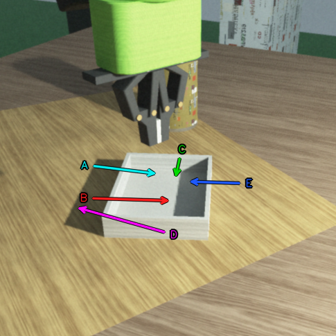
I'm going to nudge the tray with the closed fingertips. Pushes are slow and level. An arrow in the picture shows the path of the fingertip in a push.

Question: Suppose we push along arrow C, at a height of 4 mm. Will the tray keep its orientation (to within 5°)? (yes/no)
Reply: yes
